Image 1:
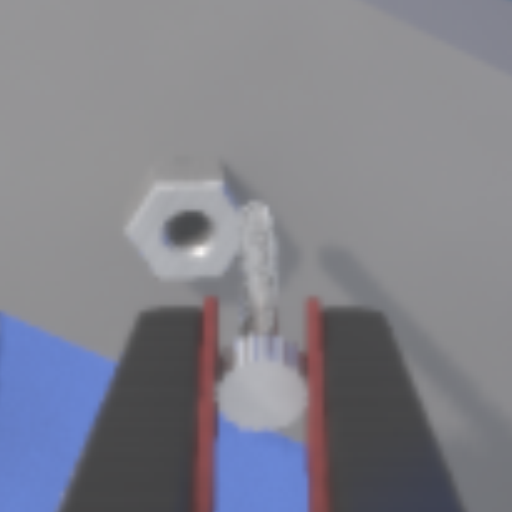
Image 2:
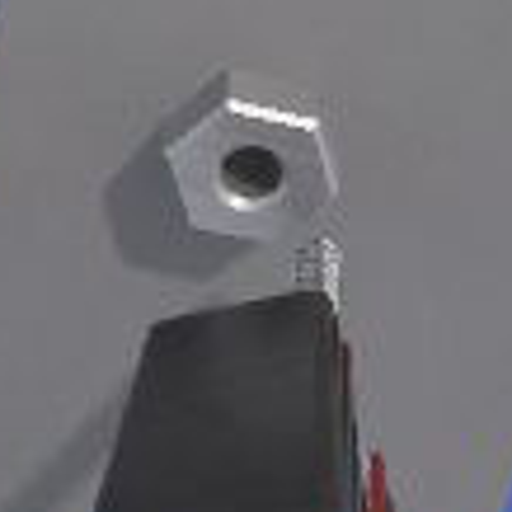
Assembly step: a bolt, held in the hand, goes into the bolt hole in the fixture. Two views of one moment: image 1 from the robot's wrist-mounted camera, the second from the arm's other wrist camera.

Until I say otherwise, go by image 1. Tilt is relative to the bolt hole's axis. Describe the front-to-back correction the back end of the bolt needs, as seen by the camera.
Leaning toward the camera

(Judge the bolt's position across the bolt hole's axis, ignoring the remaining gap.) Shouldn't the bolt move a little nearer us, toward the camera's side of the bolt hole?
No

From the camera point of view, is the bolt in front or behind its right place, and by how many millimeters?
In front, 3 mm

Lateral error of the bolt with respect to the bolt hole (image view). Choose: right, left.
Right
